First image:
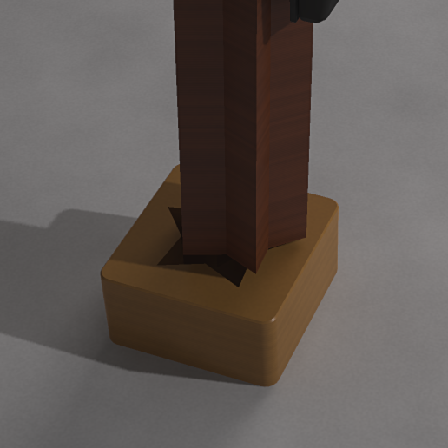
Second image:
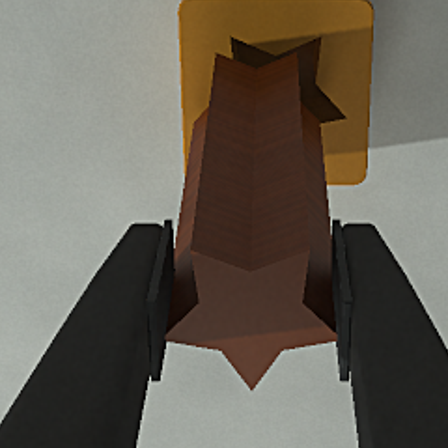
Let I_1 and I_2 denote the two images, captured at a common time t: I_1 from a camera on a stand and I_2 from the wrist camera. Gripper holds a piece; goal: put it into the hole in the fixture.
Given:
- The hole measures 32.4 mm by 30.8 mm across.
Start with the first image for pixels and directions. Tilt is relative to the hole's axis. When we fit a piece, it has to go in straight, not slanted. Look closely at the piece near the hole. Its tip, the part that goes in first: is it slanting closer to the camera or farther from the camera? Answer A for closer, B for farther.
A

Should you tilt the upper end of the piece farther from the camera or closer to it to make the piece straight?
closer

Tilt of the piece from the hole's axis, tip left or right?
left

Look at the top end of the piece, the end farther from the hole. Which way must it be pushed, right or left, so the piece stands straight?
Left

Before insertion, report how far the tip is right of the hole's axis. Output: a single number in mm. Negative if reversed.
+4.3

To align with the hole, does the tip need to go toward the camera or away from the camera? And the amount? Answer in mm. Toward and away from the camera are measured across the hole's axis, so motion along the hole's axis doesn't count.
away, 0.8 mm

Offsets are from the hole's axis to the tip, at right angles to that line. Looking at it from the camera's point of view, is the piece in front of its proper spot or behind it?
front
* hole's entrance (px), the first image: [222, 237]
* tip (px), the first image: [240, 233]
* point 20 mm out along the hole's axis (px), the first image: [217, 169]
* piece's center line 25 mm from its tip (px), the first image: [240, 141]
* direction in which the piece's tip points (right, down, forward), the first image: [-0.02, 0.76, 0.65]
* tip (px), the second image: [256, 103]
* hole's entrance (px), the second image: [275, 96]
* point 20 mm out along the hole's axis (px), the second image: [276, 128]
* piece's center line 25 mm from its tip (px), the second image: [255, 154]
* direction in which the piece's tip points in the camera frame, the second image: [0.00, -0.49, 0.87]
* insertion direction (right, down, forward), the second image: [0.00, -0.41, 0.91]
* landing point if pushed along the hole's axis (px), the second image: [256, 101]
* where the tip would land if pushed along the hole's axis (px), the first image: [241, 238]
